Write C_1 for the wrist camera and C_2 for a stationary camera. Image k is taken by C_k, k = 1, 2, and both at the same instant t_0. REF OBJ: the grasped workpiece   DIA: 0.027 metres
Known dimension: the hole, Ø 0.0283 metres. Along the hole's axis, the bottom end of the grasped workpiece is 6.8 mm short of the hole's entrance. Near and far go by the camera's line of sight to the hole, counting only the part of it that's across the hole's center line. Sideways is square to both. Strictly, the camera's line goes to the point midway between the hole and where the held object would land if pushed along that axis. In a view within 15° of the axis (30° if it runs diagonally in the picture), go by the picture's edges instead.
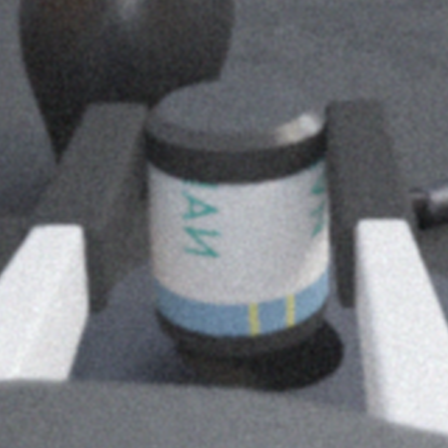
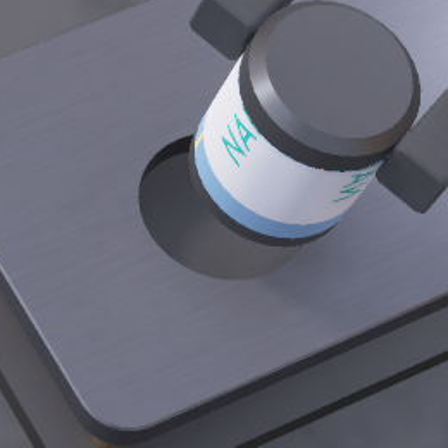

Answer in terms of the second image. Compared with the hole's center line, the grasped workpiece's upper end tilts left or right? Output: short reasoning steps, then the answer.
Leading end at (265, 176)
30 mm back along its center line: (326, 89)
If it were straight, that would be at (305, 74)
The difference has a component of 24.2 px right
At about 6.68 px/mm, that's 24.2 / 6.68 = 3.6 mm
Its upper end leans asin(3.6 / 30) = 7° that way, so its leading end points left
=> right
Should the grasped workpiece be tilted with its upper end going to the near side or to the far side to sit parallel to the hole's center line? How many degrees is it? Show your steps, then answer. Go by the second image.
If it were straight, the grasped workpiece would be seen about 34° from end-on
It's seen about 33° from end-on
Its upper end leans 34 - 33 = 1° to the near side, so its leading end points to the far side
=> 1° to the far side
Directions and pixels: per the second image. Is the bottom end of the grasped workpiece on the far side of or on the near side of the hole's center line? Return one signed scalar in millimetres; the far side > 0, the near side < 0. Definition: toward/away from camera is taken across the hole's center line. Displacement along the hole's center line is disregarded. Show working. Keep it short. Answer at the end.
The second image: leading end at (265, 176), hole at (223, 204)
The first image: leading end at (242, 318), hole at (259, 341)
Let g be the gap along the axis, d the offset away from the second image's camera, and s the offset to the right in the second image
s ≈ 4.7 mm
In the second image it looks 6.8 mm out along the axis: 0.55 g + 0.84 d - 0.01 s = 6.8
In the first image it looks 3.1 mm out along the axis: 0.85 g - 0.5 d - 0.18 s = 3.1
Solving: g = 6.8 mm, d = 3.7 mm
=> 3.7
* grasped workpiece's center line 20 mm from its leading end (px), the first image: (238, 203)
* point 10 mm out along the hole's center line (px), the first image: (265, 286)
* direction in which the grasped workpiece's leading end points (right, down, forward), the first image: [0.01, 0.96, 0.27]
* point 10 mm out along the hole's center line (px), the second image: (235, 173)
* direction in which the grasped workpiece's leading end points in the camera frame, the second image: [-0.14, 0.53, 0.84]
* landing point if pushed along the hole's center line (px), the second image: (257, 198)
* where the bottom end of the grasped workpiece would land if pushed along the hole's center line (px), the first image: (238, 356)
